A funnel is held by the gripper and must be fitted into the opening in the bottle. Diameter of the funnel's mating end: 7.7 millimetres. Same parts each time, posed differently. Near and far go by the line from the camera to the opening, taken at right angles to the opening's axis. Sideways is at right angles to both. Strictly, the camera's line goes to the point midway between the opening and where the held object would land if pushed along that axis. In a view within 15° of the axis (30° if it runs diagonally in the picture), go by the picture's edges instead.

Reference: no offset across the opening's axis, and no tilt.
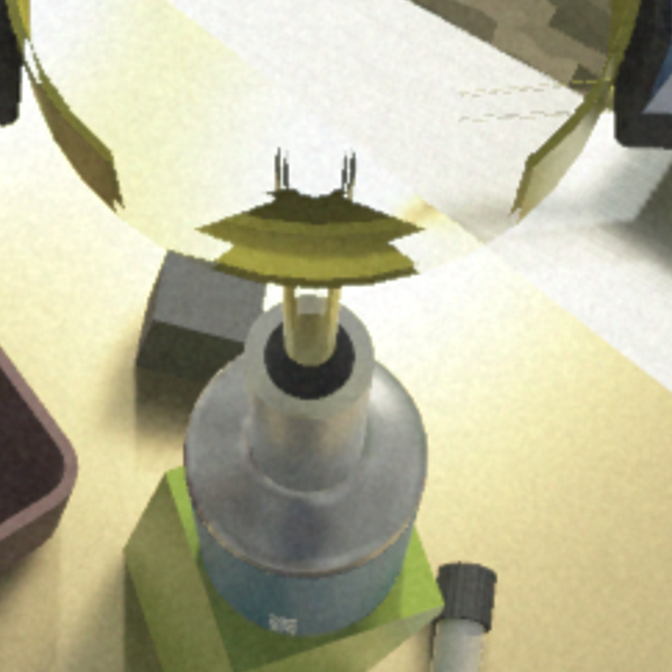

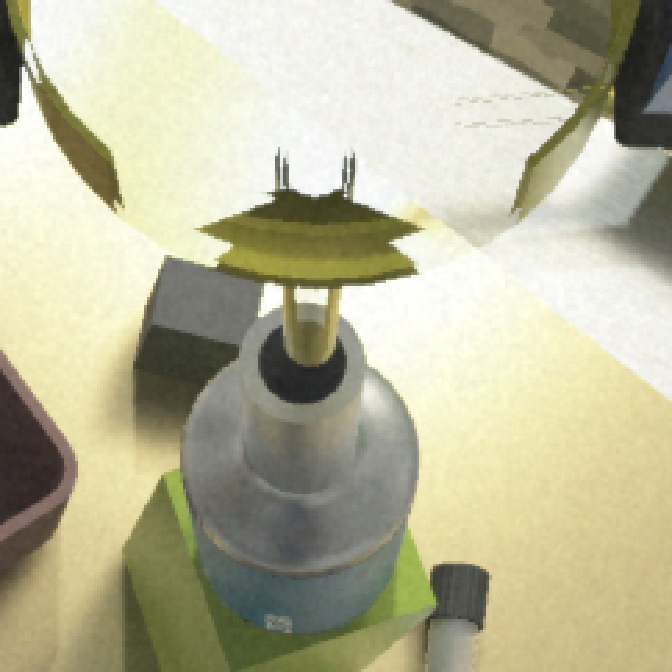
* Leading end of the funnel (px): [309, 341]
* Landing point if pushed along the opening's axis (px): [308, 371]
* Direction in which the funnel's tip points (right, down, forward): [-0.01, 0.22, 0.98]
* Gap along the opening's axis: 11 mm

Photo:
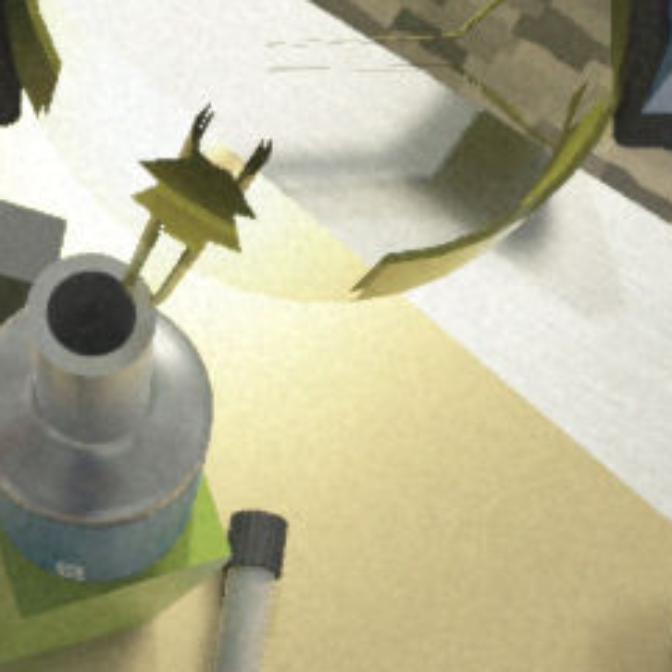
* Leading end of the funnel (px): [148, 282]
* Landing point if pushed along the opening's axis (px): [145, 311]
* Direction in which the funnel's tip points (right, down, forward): [-0.25, 0.12, 0.96]
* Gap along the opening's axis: 11 mm

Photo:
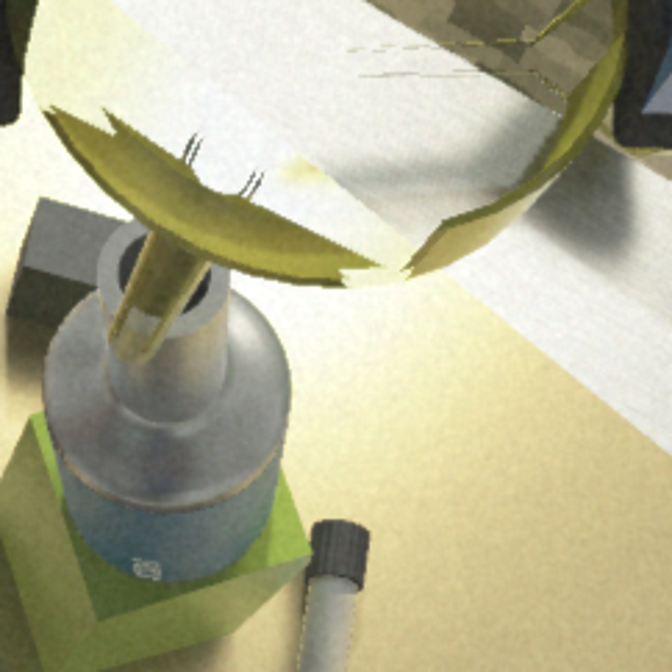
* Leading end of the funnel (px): [133, 338]
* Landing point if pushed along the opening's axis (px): [134, 342]
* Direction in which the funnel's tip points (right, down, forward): [-0.27, 0.22, 0.94]
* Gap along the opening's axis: 1 mm

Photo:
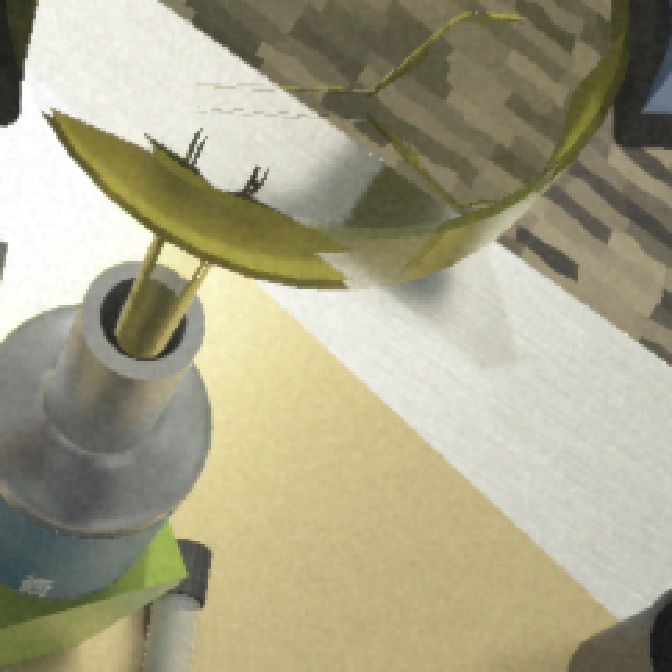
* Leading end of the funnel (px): [141, 333]
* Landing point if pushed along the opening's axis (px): [123, 368]
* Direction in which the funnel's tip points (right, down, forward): [-0.26, 0.21, 0.94]
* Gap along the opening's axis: 13 mm

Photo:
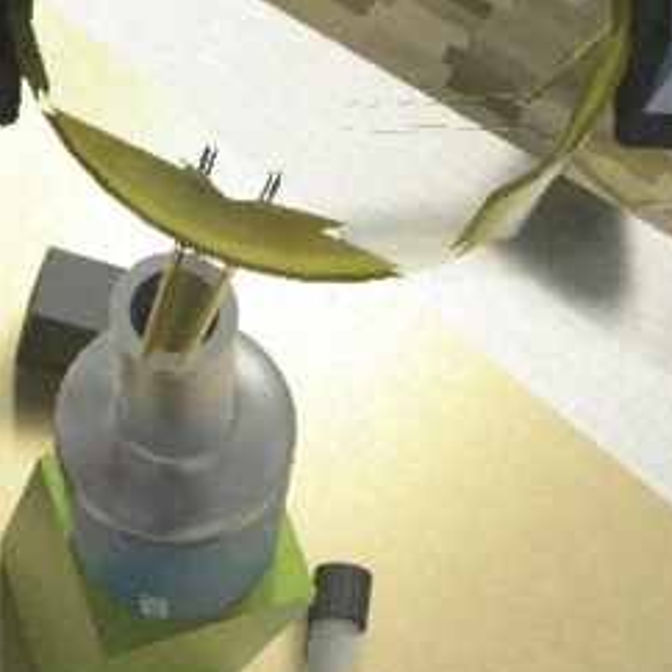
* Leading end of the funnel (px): [165, 355]
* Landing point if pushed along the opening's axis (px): [166, 378]
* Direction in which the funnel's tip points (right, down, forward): [-0.22, 0.24, 0.94]
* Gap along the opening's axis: 8 mm

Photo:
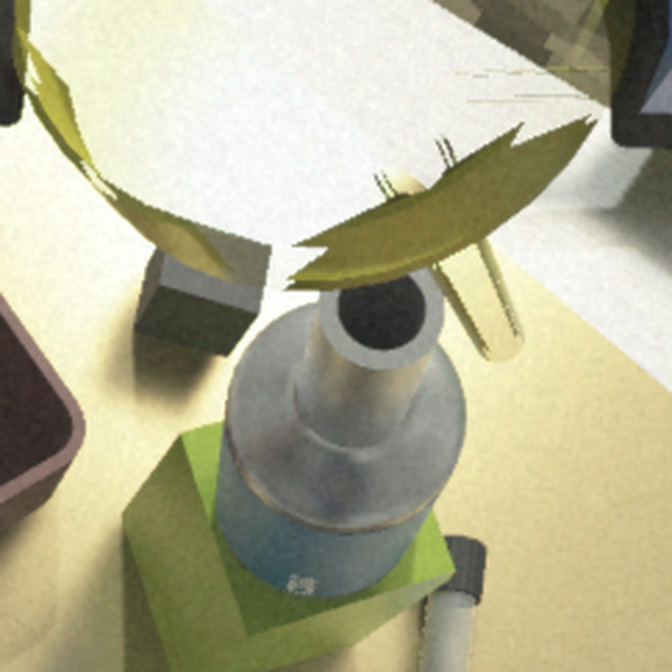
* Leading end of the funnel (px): [499, 338]
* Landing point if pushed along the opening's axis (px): [483, 367]
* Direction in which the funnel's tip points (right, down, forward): [0.27, 0.22, 0.94]
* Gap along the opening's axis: 11 mm

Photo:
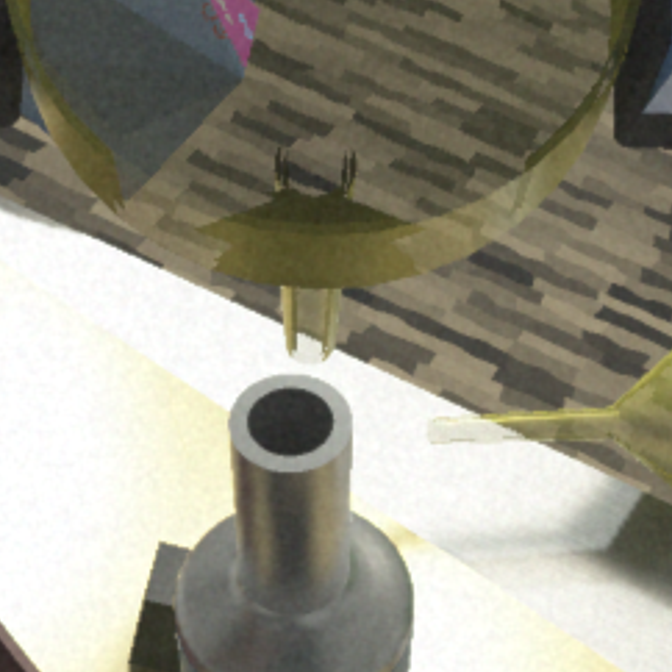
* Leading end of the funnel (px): [309, 341]
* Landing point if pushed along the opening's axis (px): [310, 432]
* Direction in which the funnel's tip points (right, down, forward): [-0.01, 0.22, 0.98]
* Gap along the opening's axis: 18 mm
